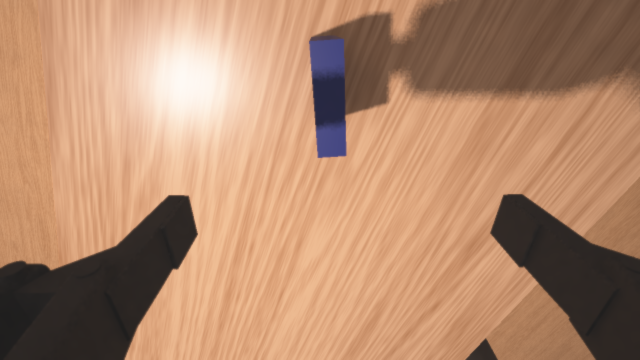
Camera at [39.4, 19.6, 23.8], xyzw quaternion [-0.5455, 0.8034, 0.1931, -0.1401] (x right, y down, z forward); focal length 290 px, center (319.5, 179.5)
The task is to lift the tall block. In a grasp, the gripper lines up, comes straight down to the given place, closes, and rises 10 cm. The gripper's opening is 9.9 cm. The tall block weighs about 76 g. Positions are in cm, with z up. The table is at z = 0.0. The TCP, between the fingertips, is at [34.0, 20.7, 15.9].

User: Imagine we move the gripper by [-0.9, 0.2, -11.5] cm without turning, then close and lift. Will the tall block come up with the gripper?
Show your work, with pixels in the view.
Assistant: Open fingertips: [260, 130] and [403, 130]
Their height above the table: 4.4 cm
Way in: clear.
The fingers overlap it by 3.8 cm from their tips.
Width at the pads: 1.7 cm
Once gripped, the pads press on it head-on.
Weight: about 76 g
Center of mass: [326, 89], 2.7 cm horizontally from the middle of where it's gripped
The pads can hold that.
Answer: Yes.

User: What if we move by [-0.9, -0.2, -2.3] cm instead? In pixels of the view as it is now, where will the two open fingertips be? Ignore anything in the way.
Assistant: [230, 197] and [470, 197]

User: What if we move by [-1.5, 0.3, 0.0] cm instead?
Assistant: [209, 250] and [490, 249]
